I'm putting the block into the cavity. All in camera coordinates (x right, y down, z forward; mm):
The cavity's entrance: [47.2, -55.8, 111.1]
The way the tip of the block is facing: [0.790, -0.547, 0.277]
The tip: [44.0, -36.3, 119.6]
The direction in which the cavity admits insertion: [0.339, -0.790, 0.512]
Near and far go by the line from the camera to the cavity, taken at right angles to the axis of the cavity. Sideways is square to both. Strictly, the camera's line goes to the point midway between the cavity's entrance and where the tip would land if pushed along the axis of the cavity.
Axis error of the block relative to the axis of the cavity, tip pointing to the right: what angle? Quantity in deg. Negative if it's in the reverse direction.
+33
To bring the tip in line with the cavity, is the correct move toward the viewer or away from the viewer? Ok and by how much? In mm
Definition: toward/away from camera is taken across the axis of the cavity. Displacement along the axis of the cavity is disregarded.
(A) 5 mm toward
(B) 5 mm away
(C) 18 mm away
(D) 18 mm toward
D
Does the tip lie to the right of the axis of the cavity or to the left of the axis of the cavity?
left
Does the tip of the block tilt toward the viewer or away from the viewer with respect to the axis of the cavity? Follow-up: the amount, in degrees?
0°
